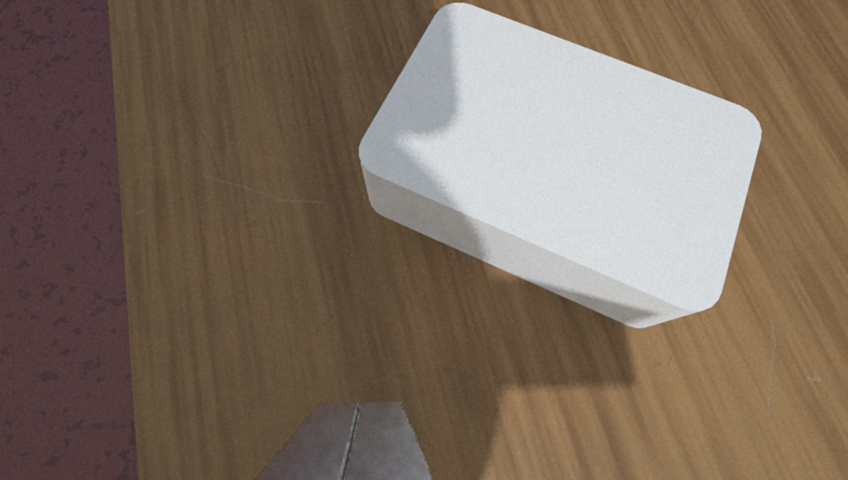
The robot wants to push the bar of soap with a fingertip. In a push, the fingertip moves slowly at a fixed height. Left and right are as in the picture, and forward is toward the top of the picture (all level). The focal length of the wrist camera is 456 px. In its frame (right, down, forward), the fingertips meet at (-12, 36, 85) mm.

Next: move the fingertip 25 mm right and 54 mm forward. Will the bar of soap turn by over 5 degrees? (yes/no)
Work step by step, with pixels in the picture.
The push goes from (361, 431) to (483, 170).
In the picture, it goes mostly up.
The center of mass is at (548, 164). Projected to the push's height, it's at (553, 155).
The push's line passes left of the center of mass.
Pushing up, left of the center of mass, turns it clockwise.
Answer: yes

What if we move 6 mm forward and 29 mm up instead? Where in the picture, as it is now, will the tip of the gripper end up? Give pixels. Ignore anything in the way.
(339, 397)
